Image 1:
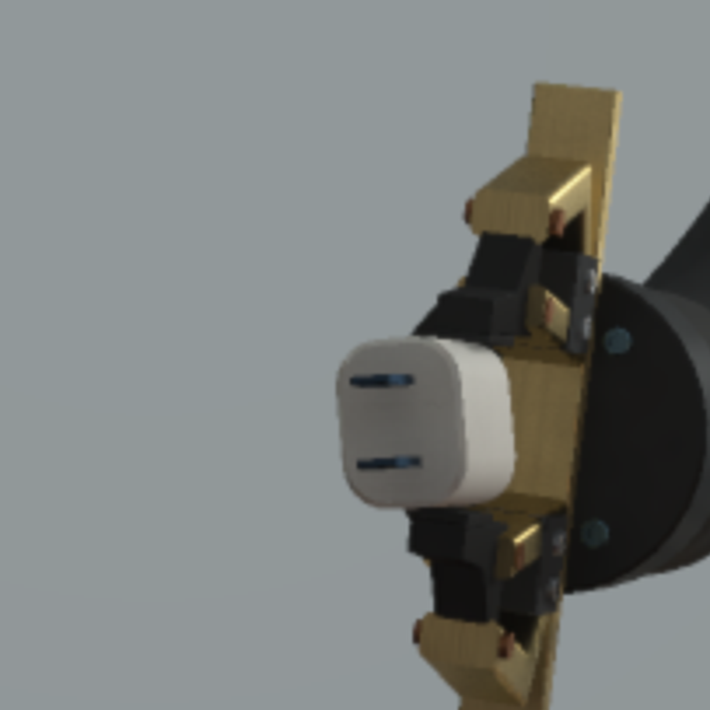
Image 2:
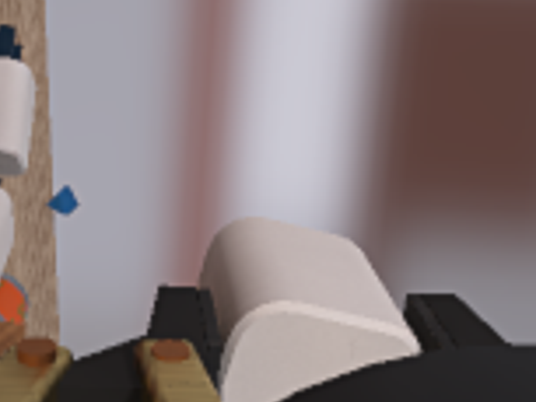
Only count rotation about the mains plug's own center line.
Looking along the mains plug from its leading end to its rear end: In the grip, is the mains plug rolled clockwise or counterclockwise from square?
Counterclockwise
